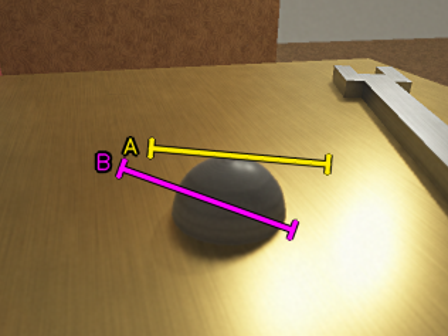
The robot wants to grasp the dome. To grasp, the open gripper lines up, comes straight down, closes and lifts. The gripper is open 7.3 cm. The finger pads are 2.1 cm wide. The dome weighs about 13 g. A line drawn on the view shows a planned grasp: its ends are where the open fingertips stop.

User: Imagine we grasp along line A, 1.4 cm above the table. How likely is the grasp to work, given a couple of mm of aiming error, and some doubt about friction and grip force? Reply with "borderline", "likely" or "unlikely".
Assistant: unlikely
